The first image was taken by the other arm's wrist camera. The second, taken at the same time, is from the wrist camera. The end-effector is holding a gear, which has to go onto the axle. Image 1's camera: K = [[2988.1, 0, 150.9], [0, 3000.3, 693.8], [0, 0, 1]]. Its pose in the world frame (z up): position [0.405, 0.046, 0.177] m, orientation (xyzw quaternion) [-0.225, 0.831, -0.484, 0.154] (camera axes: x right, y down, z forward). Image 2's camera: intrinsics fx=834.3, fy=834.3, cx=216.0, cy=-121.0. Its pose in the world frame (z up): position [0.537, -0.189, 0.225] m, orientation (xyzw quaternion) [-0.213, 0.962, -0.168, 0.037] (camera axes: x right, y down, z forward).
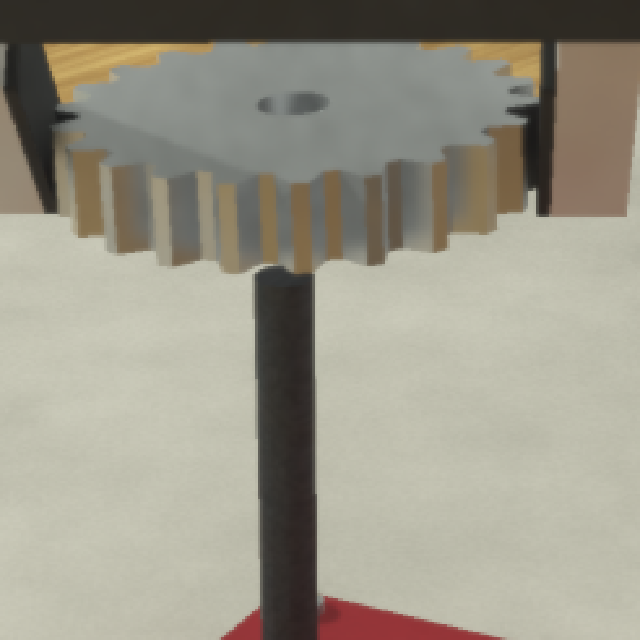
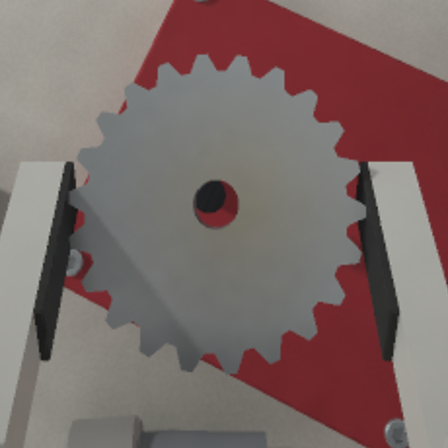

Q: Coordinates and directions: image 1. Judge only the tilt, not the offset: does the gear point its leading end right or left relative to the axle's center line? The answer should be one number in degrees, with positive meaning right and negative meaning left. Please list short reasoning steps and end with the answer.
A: Leading end at (297, 188)
10 mm back along its center line: (292, 83)
If it were straight, that would be at (295, 83)
The difference has a component of 3.1 px left
At about 10.97 px/mm, that's 3.1 / 10.97 = 0.3 mm
Its back end leans asin(0.3 / 10) = 2° that way, so its leading end points right
So: 2
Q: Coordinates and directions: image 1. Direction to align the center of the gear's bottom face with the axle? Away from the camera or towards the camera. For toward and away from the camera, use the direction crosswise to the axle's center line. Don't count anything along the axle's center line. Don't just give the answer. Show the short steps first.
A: Leading end at (297, 188), axle at (283, 275)
Gap along the axis ≈ 9.0 mm
Pushed straight on, it lands at (298, 280)
Its miss has a component of 4.5 px towards the camera
Scale that way ≈ 3.86 px/mm
Offset = 4.5 / 3.86 = 1.2 mm
So: away
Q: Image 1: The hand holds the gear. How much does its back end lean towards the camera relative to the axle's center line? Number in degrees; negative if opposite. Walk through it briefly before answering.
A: If it were straight, the gear would be seen about 71° from end-on
It's seen about 71° from end-on
Its back end leans 71 - 71 = 0°
So: 0
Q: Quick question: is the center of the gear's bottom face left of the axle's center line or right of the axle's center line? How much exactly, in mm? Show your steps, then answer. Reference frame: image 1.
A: Leading end at (297, 188), axle at (283, 275)
Gap along the axis ≈ 9.0 mm
Pushed straight on, it lands at (298, 280)
Its miss has a component of 14.4 px right
Scale that way ≈ 10.59 px/mm
Offset = 14.4 / 10.59 = 1.4 mm
So: right, 1.4 mm
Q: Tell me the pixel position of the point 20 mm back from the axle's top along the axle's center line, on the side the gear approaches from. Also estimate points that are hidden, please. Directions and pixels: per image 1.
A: (280, 69)
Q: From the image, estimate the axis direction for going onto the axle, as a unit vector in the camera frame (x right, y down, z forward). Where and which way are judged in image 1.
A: [0.04, 0.87, 0.48]
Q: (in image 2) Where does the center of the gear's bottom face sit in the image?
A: (217, 203)
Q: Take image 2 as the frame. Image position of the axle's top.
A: (208, 195)
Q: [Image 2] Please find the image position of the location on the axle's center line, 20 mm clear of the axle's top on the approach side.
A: (207, 197)
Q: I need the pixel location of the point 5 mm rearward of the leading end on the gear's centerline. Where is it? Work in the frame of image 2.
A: (216, 204)
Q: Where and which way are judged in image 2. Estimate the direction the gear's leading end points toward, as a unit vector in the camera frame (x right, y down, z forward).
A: [0.03, 0.35, 0.94]
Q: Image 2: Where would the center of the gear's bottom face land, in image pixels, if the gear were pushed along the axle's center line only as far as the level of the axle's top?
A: (217, 201)
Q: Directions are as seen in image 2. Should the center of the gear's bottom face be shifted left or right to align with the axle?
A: left
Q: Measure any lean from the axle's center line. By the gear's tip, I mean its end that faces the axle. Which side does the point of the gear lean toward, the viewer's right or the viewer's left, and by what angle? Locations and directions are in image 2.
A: The viewer's right, 2°
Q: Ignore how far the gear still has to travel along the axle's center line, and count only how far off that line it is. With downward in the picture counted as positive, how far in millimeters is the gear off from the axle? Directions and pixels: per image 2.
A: +1.1 mm
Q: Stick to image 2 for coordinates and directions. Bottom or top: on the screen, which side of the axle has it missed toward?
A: bottom
